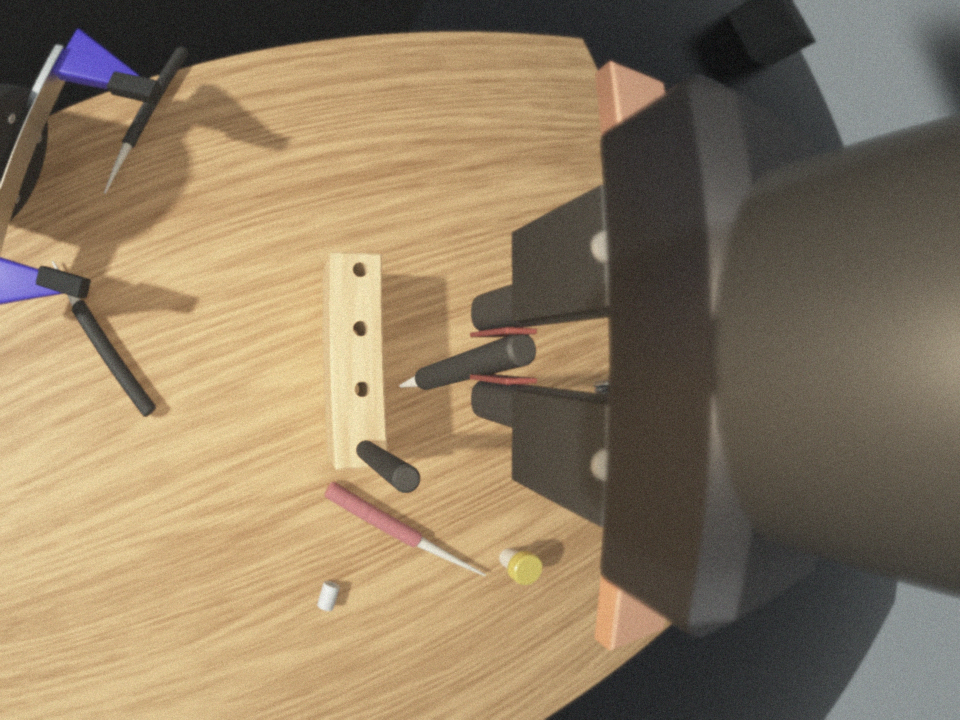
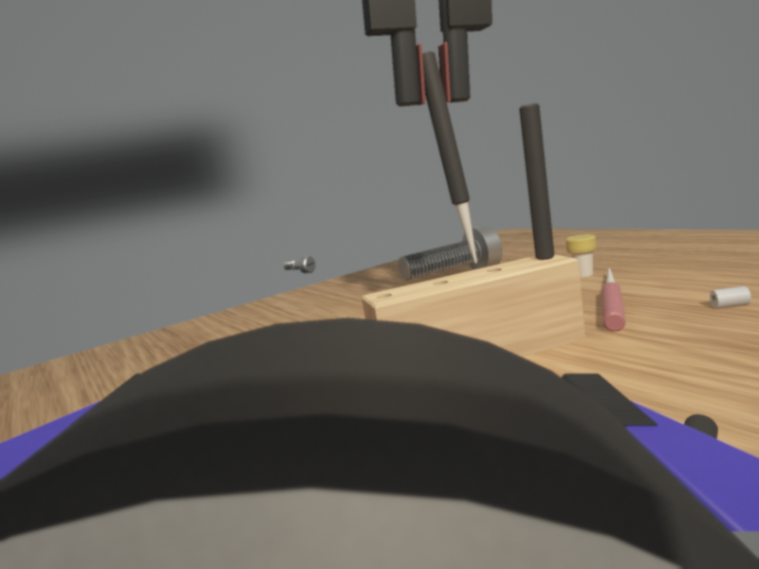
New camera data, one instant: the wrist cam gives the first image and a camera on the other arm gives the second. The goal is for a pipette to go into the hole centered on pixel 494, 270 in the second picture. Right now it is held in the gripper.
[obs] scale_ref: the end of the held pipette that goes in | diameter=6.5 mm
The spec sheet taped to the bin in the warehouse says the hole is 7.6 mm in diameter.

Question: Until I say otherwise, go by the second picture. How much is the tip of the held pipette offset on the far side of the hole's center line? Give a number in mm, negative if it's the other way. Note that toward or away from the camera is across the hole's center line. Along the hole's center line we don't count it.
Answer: +16.6
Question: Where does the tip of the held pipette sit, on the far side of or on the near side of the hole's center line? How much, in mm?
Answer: Far side, 16.6 mm
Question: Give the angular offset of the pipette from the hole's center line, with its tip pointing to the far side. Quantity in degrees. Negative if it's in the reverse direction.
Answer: -1
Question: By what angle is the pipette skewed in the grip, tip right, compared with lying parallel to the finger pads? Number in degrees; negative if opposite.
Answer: +9
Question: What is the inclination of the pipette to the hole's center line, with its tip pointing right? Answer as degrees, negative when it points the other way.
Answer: +6
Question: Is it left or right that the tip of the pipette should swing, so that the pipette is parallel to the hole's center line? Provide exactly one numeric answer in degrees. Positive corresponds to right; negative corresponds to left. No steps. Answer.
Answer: -6
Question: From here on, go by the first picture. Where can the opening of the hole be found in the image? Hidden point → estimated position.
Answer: (362, 389)
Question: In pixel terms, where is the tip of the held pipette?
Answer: (400, 386)
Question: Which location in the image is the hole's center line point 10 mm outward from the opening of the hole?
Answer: (365, 389)
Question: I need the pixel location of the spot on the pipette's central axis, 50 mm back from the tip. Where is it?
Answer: (440, 373)
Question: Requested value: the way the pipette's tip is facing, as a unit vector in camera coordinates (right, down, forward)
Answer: [-0.47, 0.15, 0.87]
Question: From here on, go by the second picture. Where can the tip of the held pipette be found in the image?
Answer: (475, 262)
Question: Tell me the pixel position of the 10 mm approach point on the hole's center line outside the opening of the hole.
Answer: (491, 250)
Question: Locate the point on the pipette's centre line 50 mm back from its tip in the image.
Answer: (453, 169)
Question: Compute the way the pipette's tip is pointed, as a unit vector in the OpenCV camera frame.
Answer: [0.26, 0.95, 0.17]
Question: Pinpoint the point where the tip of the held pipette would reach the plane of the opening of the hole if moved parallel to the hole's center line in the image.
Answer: (476, 265)
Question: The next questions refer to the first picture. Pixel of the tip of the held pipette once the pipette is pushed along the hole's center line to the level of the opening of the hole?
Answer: (400, 386)
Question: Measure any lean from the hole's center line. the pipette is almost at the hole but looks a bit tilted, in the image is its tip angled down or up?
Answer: its tip is angled down.
